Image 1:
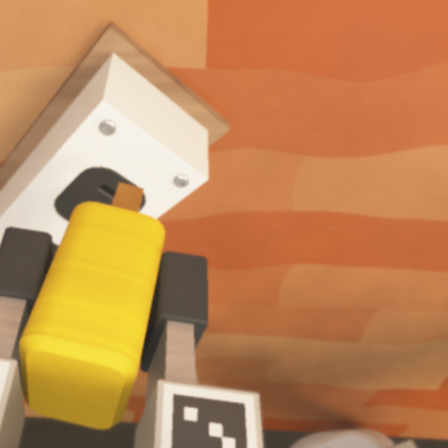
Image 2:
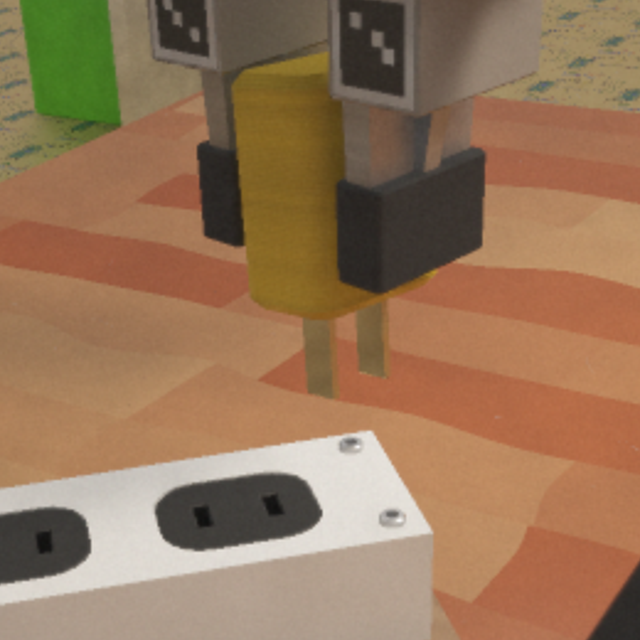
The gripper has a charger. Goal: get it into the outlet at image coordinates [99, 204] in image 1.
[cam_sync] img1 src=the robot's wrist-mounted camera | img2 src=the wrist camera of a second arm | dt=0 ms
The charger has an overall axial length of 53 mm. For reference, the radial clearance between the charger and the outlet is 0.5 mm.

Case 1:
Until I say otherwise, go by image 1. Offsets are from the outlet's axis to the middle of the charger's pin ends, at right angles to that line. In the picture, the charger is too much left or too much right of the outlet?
Too much right
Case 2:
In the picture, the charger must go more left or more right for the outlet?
More left
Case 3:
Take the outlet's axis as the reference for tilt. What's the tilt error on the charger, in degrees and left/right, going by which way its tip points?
6° right
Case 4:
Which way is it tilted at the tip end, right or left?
right
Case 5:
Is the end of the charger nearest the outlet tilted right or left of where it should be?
right
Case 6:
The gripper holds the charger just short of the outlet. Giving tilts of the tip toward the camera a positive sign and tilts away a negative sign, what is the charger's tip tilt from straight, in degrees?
-4°
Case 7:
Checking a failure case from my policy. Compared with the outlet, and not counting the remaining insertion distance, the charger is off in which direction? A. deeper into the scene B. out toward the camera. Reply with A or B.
B
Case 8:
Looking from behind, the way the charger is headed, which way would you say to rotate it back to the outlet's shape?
Clockwise.
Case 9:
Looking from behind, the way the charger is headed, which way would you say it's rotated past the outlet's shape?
Counterclockwise.
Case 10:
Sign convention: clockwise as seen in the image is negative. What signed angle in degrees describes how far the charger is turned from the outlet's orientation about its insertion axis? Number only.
31
